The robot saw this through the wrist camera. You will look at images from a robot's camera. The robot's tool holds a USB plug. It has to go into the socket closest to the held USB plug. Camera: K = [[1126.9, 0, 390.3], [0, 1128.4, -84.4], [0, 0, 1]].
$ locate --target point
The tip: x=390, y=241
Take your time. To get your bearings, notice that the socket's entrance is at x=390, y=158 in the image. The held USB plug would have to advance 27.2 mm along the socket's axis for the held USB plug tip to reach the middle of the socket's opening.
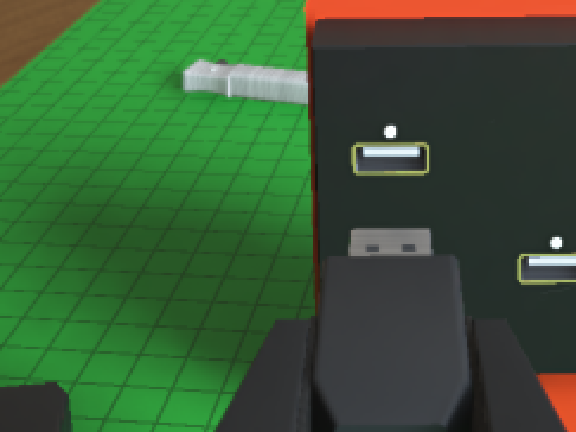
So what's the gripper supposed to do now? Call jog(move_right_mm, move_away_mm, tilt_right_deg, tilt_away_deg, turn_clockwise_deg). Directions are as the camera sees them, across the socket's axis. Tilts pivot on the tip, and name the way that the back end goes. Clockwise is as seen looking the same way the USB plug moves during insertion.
jog(0.0, -0.1, 0, 0, 0)

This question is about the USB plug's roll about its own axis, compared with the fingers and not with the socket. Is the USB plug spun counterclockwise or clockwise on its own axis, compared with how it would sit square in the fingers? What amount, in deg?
counterclockwise, 0.7°

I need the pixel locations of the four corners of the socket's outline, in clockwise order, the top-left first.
x=355, y=146, x=426, y=145, x=426, y=171, x=355, y=171

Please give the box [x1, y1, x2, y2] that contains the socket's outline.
[355, 145, 426, 171]

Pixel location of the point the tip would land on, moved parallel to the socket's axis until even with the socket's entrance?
x=390, y=159

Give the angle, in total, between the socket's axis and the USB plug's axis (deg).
0.1°
